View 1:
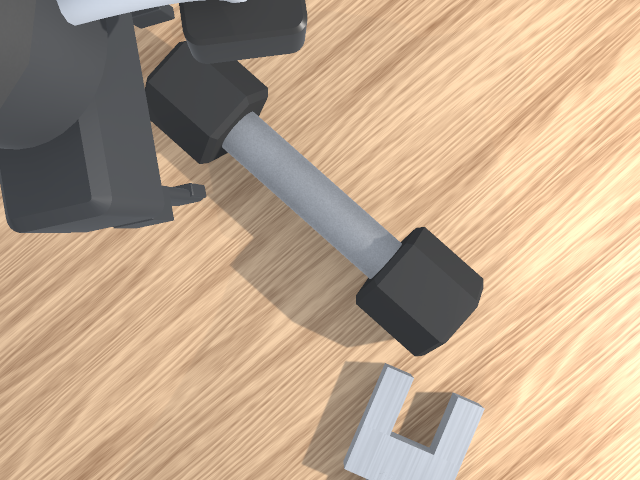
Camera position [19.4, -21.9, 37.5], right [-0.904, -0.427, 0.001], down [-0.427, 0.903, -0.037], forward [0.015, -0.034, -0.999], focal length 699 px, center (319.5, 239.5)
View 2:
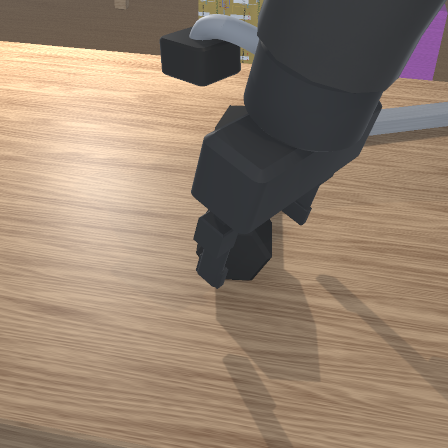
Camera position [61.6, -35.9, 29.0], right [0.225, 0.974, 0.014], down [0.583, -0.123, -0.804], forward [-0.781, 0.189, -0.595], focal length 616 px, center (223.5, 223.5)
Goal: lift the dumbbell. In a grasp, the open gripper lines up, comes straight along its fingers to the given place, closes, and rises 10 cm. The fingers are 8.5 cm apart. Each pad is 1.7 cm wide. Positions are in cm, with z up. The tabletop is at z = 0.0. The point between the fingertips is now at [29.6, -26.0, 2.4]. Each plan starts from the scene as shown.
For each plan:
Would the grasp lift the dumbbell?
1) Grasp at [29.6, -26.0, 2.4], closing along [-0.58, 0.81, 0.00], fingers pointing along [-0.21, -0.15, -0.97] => No.
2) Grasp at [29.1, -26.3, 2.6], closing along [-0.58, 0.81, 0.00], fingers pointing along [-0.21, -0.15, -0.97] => No.
